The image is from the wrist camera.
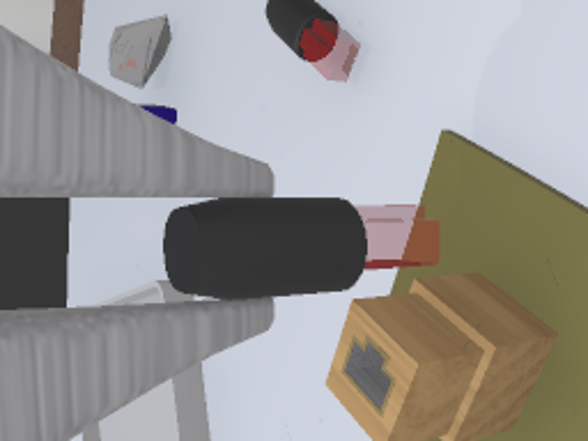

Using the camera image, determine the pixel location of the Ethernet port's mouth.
(367, 375)

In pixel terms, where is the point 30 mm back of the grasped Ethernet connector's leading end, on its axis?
(243, 248)

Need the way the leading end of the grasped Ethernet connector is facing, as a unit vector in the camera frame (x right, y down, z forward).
[0.87, 0.00, 0.49]

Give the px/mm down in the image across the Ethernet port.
5.5

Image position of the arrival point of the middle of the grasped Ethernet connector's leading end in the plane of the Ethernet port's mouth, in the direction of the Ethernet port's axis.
(428, 239)

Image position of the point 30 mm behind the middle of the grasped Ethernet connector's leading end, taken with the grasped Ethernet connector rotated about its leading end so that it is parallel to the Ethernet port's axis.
(243, 248)

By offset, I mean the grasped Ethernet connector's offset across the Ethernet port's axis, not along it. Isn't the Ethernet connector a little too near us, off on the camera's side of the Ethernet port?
Yes

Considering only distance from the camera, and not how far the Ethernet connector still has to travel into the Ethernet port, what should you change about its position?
Move it farther from the camera

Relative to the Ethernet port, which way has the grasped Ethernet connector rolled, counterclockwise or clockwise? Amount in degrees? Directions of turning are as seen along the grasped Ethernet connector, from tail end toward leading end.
counterclockwise, 25°

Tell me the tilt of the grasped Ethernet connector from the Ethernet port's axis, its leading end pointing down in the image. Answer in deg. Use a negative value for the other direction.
0

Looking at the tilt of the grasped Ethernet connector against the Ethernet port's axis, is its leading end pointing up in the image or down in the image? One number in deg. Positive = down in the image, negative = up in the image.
0

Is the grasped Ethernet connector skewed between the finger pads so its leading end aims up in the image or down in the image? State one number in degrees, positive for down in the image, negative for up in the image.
0
